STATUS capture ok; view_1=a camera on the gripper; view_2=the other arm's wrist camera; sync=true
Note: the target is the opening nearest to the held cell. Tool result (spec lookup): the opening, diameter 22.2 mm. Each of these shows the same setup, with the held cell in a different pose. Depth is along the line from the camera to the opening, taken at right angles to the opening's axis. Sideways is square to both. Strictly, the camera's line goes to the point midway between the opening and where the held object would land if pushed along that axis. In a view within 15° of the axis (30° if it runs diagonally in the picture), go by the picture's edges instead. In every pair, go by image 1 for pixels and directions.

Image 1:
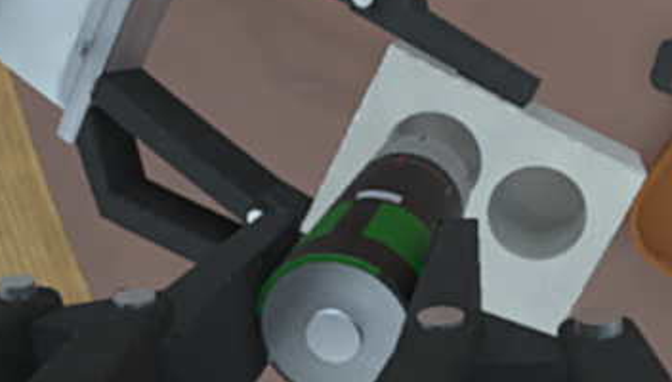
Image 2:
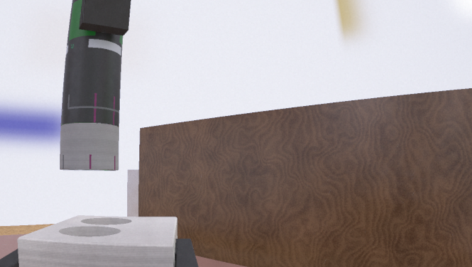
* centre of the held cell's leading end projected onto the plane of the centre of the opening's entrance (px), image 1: [431, 160]

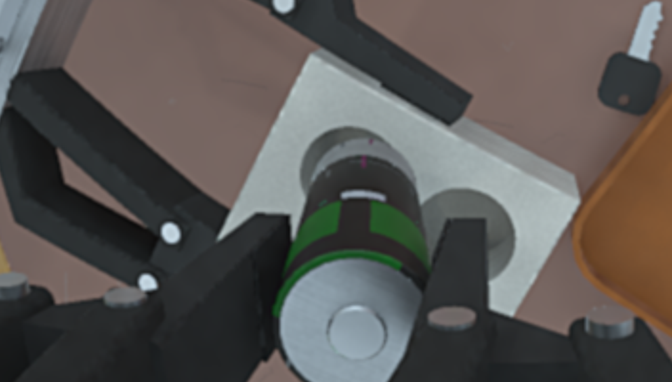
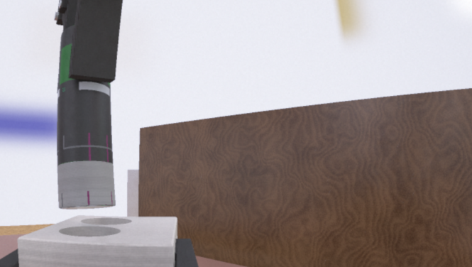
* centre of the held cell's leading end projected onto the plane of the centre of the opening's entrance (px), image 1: [370, 180]

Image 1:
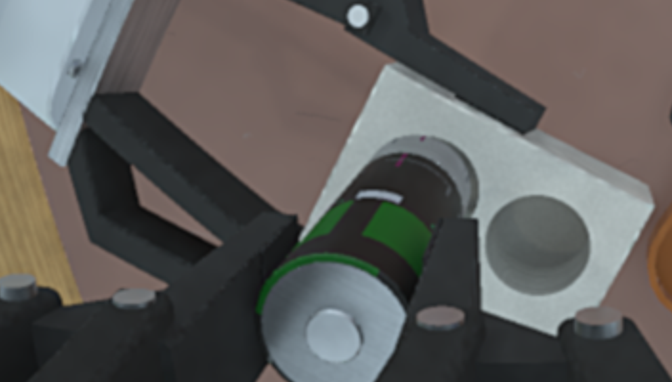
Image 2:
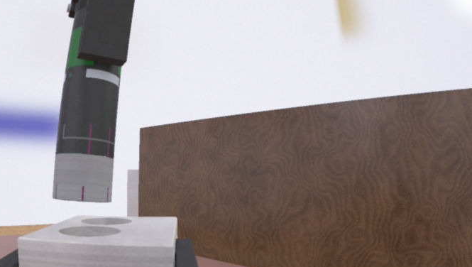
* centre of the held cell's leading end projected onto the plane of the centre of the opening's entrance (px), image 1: [427, 176]
